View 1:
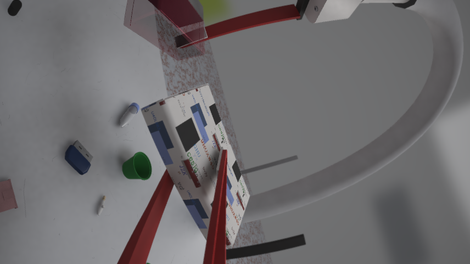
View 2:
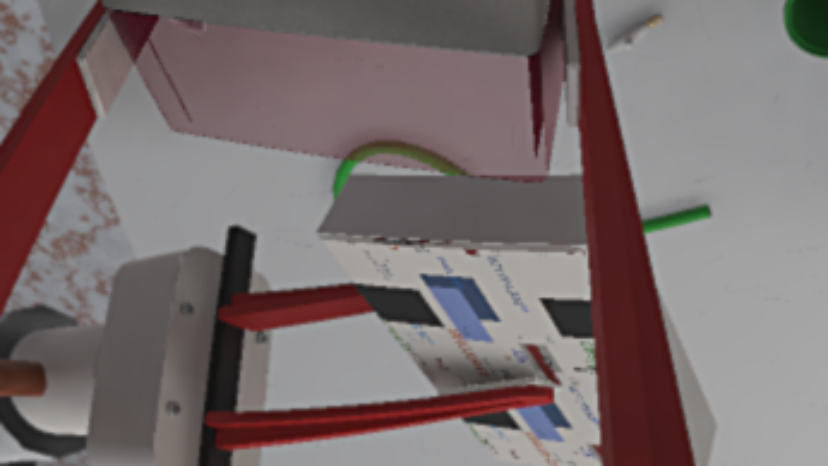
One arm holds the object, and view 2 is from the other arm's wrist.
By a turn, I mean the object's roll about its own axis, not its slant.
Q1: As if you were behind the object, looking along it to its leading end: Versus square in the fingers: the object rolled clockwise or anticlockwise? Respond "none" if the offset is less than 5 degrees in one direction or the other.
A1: anticlockwise
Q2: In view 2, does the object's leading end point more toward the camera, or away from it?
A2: toward
